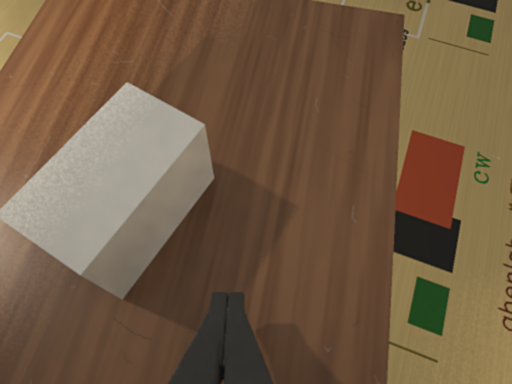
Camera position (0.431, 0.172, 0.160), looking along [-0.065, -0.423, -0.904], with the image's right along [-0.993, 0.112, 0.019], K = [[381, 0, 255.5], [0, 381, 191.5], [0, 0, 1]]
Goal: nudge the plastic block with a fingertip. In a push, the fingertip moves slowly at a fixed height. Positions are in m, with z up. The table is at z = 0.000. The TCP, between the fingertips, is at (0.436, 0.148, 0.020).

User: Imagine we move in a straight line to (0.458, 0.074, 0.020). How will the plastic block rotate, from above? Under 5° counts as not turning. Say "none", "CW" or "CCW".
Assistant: CCW

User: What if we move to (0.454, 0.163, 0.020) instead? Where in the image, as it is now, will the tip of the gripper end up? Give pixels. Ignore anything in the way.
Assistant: (177, 351)

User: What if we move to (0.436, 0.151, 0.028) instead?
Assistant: (227, 306)
